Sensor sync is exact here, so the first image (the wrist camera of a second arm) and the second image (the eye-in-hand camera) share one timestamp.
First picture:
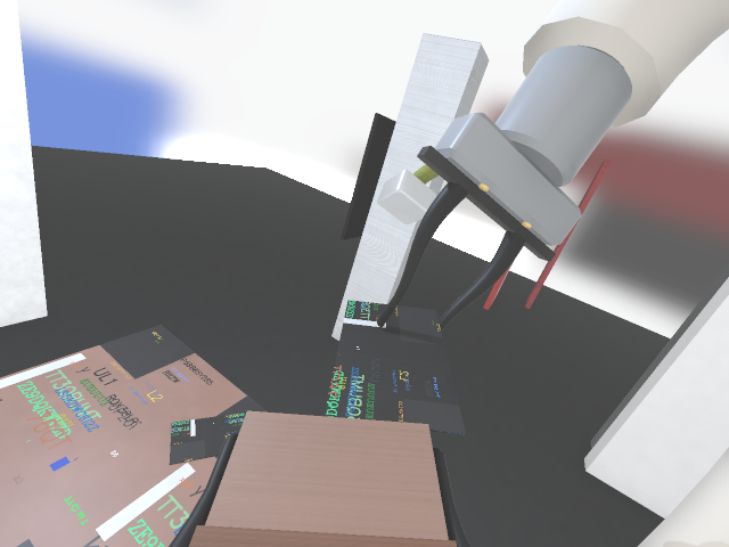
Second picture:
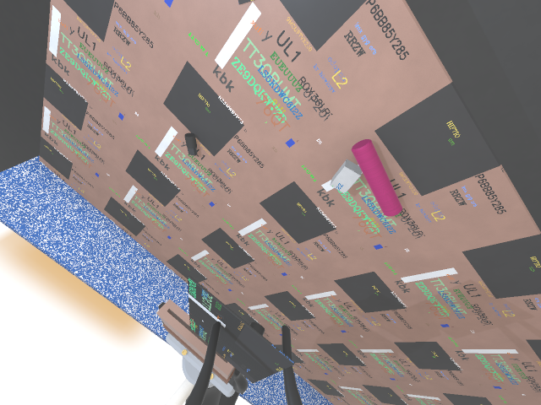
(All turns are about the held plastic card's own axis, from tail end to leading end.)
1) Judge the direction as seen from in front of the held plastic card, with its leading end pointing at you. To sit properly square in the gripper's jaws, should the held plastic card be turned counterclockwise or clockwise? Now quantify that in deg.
Clockwise, 32°

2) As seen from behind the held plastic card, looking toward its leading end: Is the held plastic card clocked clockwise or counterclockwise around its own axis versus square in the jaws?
Clockwise

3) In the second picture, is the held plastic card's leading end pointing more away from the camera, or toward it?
Away
